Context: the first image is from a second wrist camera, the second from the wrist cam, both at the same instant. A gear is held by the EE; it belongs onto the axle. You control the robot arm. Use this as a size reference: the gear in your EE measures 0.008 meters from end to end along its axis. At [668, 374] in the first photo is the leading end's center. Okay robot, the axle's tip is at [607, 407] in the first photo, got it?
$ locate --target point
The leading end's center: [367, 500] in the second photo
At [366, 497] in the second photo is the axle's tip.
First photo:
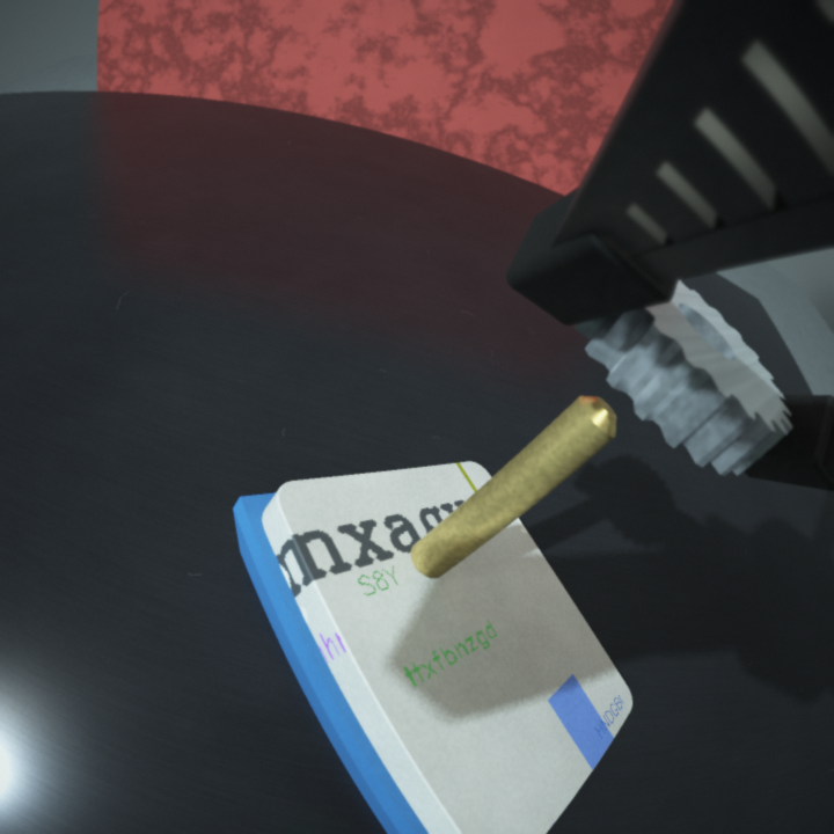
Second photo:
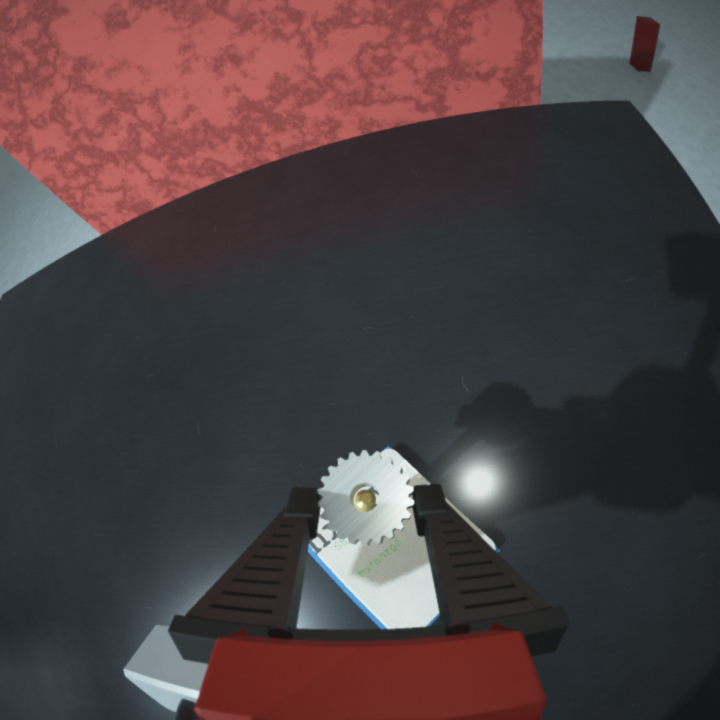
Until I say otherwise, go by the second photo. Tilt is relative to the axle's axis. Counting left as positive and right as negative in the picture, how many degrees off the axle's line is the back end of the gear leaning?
9.3°
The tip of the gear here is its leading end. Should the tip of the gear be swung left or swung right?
It should be swung left.
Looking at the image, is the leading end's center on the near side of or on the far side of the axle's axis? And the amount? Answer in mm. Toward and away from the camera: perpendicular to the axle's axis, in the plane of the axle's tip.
near side, 4.1 mm
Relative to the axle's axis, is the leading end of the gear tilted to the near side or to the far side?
far side
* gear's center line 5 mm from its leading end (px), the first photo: [694, 346]
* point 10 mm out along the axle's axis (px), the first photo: [658, 358]
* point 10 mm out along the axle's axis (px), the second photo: [367, 488]
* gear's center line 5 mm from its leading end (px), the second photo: [365, 498]
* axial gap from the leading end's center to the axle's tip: 9.8 mm
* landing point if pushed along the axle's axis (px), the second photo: [366, 508]
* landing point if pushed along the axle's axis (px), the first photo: [614, 424]
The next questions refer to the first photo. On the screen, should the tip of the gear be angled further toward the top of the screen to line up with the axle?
Yes
